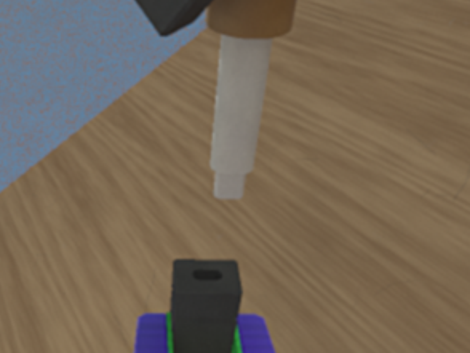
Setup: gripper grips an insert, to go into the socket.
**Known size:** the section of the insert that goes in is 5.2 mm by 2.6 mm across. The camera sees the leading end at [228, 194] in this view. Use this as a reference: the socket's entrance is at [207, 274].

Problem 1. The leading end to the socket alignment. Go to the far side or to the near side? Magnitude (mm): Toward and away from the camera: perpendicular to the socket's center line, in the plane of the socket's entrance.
near side, 2 mm
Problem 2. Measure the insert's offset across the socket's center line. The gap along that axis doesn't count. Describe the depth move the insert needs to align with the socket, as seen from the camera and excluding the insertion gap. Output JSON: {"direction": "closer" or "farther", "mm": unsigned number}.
{"direction": "closer", "mm": 2}
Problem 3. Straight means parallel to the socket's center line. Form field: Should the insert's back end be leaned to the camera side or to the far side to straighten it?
The back end should be leaned 2° to the far side.
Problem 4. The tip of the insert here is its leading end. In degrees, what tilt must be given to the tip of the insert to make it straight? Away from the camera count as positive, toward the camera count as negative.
-2°
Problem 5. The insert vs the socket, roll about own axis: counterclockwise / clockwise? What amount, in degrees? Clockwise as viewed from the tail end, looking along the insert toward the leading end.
clockwise, 2°
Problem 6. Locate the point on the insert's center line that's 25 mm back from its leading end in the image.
[246, 42]
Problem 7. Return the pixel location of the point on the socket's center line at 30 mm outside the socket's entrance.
[225, 125]
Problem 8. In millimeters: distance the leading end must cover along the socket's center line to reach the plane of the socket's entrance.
17 mm
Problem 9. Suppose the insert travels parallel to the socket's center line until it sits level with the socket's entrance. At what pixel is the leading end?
[217, 269]
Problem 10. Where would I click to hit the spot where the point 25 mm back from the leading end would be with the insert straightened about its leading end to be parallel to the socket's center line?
[249, 41]
